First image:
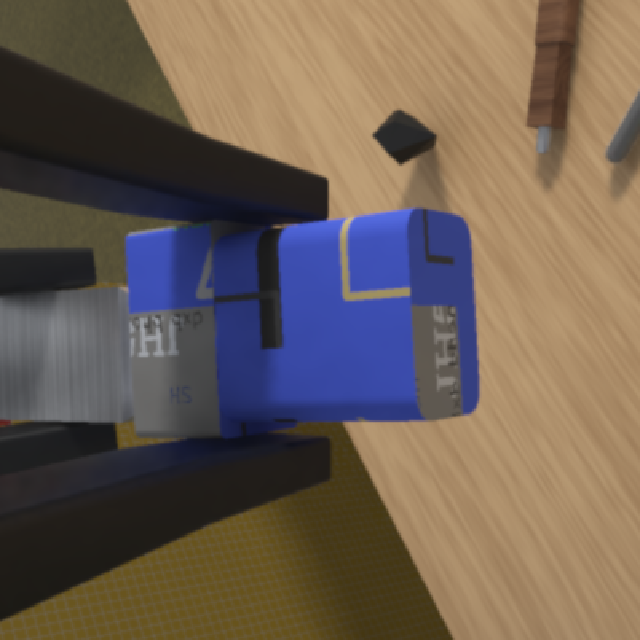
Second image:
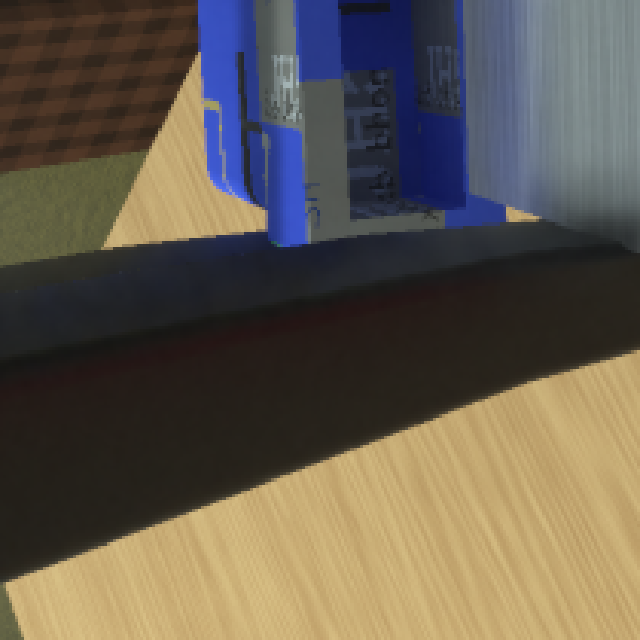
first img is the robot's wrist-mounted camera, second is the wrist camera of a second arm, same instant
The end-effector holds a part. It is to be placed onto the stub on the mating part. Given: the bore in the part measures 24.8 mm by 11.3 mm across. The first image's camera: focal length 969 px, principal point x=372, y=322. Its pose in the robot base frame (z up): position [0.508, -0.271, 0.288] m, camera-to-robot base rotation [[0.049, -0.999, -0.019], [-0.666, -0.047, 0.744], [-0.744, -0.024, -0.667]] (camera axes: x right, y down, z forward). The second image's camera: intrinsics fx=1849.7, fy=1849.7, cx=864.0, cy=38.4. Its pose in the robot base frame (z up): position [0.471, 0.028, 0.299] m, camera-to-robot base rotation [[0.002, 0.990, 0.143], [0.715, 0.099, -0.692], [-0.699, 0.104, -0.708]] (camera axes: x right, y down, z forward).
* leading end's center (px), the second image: x=402, y=86
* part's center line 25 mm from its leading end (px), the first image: x=291, y=325
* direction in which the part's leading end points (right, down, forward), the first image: [-0.84, 0.06, 0.53]
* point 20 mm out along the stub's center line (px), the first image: x=235, y=351
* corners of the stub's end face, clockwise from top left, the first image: x=134, y=297, x=162, y=297, x=166, y=407, x=139, y=411
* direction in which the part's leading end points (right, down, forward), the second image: [0.49, 0.01, -0.87]
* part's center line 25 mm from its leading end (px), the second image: x=338, y=79
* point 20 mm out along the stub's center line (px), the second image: x=450, y=46
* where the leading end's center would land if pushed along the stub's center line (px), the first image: x=120, y=336
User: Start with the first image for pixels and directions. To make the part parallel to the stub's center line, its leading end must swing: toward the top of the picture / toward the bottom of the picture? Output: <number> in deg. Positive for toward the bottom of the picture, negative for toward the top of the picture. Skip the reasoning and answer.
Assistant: -1.5
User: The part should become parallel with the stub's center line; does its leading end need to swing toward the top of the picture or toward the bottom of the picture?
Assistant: up
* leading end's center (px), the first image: x=172, y=334
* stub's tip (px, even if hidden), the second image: x=515, y=55
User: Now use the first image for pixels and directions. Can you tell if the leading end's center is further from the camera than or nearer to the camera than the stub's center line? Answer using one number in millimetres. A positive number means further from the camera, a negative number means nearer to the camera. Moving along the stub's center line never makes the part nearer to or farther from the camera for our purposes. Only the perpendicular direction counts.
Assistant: -7.2
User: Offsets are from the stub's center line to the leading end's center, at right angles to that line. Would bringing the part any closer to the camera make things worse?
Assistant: Yes
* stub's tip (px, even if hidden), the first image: x=150, y=353
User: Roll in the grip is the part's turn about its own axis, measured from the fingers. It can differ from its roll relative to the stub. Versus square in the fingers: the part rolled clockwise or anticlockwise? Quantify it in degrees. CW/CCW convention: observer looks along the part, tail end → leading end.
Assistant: 0.3° anticlockwise
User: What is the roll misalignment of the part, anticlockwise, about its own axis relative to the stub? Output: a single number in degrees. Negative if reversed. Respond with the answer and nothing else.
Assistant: -0.8
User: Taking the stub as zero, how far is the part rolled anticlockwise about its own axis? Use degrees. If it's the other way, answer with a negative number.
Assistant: -0.8
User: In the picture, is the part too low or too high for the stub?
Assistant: It's too high in the picture.
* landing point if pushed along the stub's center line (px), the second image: x=440, y=94
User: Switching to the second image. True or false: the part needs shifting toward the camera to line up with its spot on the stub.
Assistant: False
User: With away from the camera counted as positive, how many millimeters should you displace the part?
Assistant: 6.3 mm
